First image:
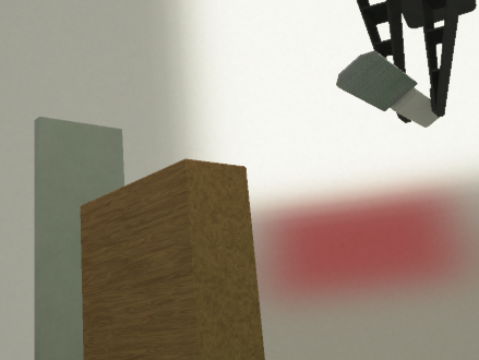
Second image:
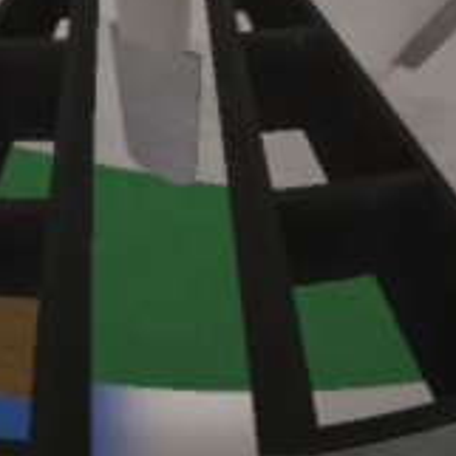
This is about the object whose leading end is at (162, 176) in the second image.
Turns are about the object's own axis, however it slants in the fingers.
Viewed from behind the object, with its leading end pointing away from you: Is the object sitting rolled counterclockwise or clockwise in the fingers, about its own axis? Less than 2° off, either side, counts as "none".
clockwise
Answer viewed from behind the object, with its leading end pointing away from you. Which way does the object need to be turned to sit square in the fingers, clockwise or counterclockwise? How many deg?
counterclockwise, 30°
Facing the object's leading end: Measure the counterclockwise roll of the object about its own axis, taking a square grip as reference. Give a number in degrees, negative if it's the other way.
30
